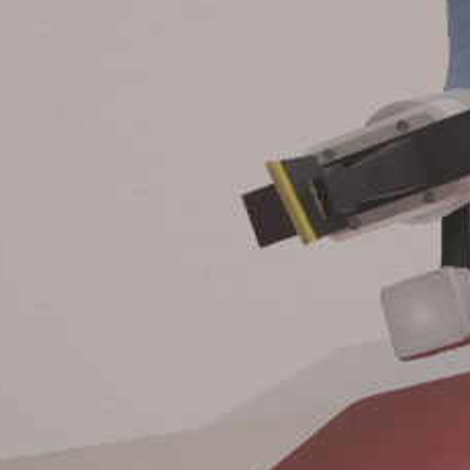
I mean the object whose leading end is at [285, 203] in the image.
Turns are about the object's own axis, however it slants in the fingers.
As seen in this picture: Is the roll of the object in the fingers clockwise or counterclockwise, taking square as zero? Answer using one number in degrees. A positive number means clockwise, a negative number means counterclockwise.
-7
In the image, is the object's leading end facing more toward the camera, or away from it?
toward
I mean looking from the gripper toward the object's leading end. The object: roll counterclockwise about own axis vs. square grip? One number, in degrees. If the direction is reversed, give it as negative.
-7
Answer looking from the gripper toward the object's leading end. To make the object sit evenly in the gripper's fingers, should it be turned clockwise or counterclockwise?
counterclockwise
